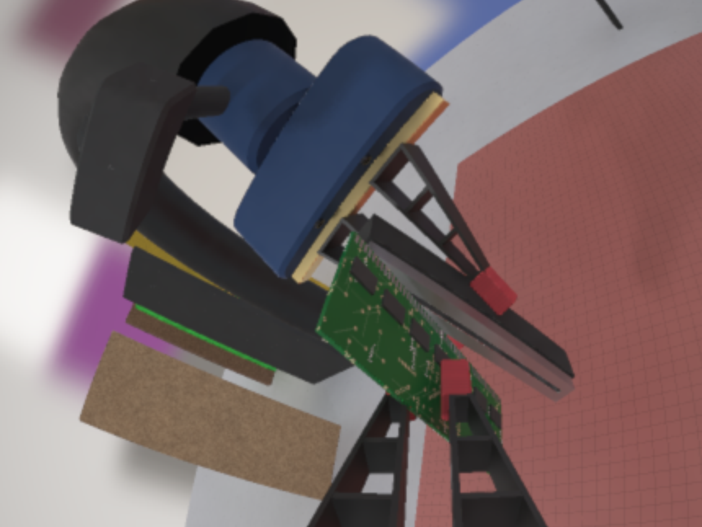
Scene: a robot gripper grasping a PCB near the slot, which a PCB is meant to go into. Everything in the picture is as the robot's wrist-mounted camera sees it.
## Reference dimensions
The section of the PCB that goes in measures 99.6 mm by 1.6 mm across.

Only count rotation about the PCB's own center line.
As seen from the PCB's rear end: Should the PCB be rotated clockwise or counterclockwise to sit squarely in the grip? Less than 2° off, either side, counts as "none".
clockwise
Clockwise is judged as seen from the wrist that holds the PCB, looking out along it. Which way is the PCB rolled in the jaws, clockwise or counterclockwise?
counterclockwise
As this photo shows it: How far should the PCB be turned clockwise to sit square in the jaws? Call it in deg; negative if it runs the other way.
+31
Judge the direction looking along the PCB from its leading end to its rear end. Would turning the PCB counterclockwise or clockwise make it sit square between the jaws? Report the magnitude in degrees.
counterclockwise, 31°
